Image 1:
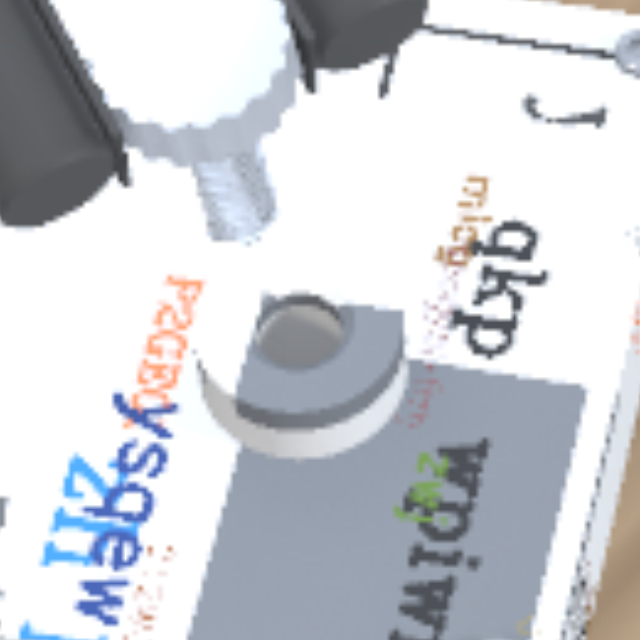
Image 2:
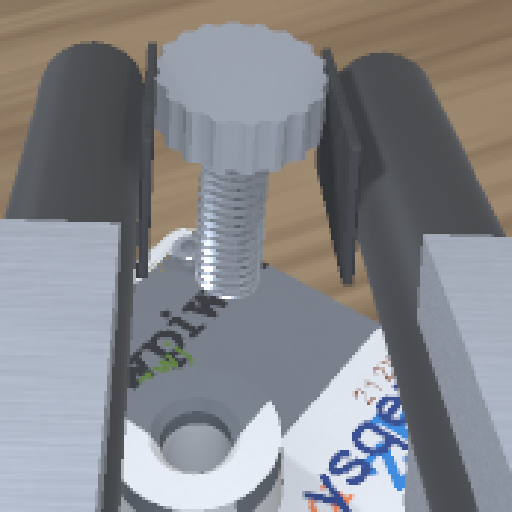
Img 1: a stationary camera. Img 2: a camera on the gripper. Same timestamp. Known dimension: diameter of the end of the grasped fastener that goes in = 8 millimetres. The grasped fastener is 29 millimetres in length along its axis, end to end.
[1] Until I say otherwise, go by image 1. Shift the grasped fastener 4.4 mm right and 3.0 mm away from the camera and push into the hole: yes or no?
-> No. Tilt the grasped fastener's top 5° right, pivoting on its leading end. Then make that move, and push it straight in.
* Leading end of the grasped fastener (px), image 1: [239, 214]
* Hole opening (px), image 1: [298, 323]
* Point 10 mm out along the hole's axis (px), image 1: [291, 268]
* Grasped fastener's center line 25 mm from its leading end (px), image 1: [196, 69]
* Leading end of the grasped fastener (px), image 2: [227, 276]
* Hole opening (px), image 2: [195, 434]
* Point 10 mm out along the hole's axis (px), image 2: [190, 375]
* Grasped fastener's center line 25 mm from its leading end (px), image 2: [239, 104]
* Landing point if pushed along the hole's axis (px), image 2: [235, 424]
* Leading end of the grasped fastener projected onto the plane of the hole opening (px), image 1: [258, 353]
